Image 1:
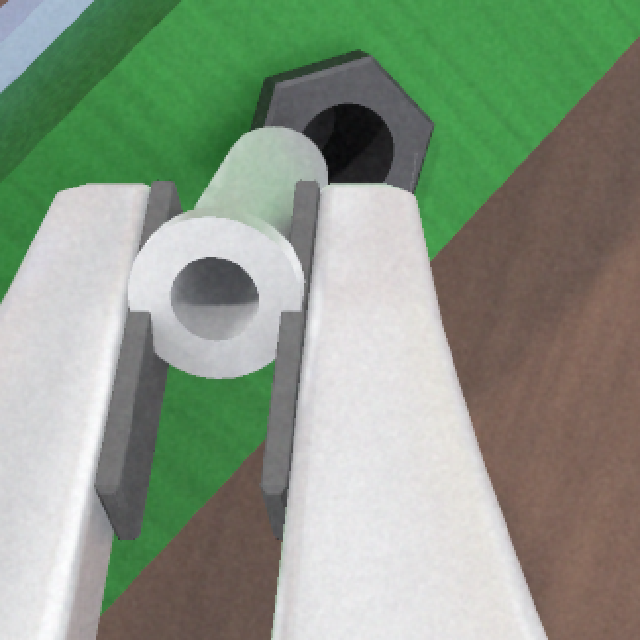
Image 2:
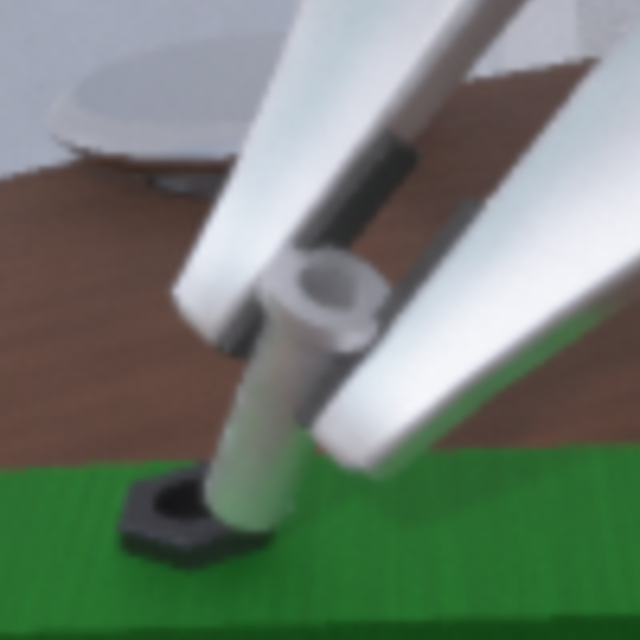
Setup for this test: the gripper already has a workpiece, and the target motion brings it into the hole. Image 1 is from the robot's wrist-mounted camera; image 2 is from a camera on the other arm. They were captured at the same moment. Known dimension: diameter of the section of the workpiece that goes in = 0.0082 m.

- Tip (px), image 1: (276, 176)
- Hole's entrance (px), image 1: (345, 154)
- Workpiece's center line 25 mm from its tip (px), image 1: (217, 292)
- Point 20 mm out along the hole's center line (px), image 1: (443, 214)
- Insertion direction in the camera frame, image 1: [-0.45, -0.23, 0.86]
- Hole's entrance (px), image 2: (196, 498)
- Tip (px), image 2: (246, 497)
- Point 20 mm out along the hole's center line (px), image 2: (172, 306)
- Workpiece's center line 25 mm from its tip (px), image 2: (326, 297)
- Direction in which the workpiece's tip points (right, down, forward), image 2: [-0.22, 0.59, 0.78]
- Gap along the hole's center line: 2.0 mm
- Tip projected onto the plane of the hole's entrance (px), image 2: (248, 516)
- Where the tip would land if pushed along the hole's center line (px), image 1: (268, 170)

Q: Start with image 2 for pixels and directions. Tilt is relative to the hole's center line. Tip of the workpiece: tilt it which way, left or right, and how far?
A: 19° to the right

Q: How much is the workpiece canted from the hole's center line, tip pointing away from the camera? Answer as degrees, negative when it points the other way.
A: 19

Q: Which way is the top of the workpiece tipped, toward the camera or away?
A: toward

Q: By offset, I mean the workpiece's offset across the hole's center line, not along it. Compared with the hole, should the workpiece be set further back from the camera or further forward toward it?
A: Further back

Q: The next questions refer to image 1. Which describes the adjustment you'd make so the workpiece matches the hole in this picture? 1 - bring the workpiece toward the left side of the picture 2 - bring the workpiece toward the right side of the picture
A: 2
